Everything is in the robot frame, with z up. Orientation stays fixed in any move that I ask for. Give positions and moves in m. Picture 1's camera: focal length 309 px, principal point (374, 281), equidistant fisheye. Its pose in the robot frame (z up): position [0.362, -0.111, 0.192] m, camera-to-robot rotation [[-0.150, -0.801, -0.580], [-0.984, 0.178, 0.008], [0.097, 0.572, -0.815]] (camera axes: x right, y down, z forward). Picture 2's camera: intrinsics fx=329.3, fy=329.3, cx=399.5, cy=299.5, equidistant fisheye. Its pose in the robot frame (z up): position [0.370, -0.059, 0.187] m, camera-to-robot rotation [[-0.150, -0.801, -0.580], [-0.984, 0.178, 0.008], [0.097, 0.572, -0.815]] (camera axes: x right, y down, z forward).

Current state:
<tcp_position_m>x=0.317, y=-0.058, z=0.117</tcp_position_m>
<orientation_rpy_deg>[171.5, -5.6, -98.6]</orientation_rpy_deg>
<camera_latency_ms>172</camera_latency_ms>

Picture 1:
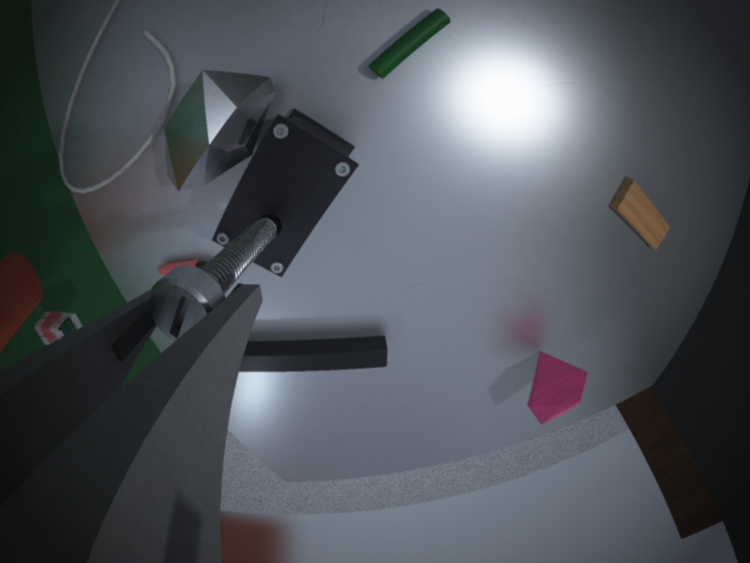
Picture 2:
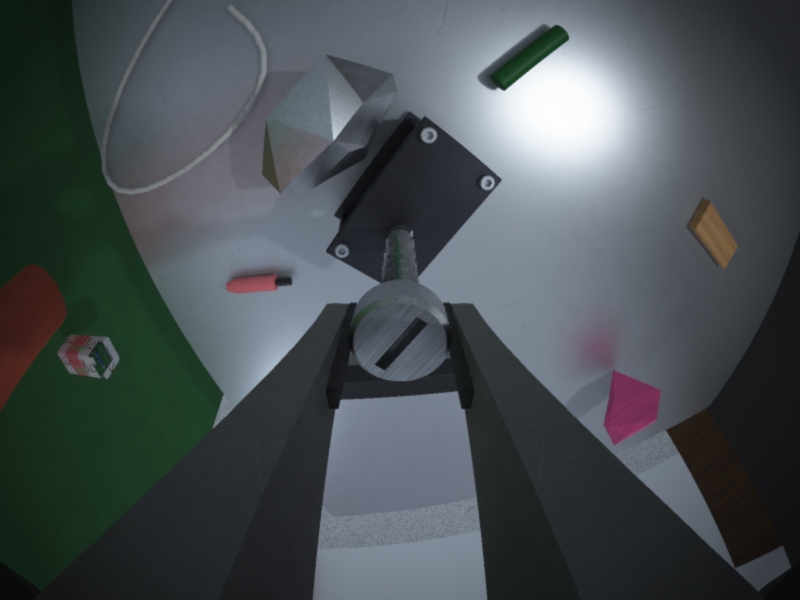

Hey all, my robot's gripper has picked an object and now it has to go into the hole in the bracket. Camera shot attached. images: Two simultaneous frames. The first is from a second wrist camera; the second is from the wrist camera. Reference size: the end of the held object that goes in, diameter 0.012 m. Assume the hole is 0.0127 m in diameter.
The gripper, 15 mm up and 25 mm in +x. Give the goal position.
x=0.342, y=-0.058, z=0.132
